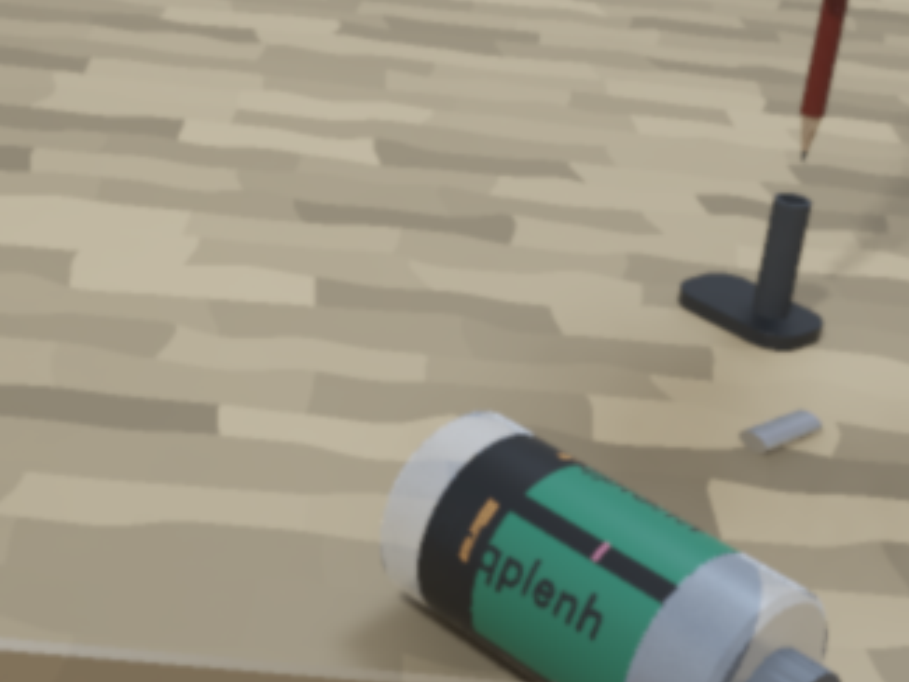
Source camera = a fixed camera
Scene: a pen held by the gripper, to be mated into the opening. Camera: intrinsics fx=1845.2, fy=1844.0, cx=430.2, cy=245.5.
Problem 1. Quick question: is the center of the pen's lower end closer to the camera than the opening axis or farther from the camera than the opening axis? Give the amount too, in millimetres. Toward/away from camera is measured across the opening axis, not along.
Hard to tell from this view: somewhere between 10.0 mm closer and 3.0 mm farther. A closer look or another angle would help.
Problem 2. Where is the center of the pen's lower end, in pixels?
(802, 162)
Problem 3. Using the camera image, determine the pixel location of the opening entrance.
(793, 199)
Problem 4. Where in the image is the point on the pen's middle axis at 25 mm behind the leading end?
(815, 95)
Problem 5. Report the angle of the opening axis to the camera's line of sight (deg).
70.4
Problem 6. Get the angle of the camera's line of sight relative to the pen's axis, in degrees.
71.5
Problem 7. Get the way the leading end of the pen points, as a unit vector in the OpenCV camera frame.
[-0.11, 0.91, 0.39]
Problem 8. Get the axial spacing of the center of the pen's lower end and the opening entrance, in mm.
14.5
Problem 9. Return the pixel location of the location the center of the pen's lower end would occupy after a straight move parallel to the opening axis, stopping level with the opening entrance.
(794, 200)
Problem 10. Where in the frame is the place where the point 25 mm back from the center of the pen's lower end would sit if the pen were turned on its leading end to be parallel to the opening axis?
(815, 95)
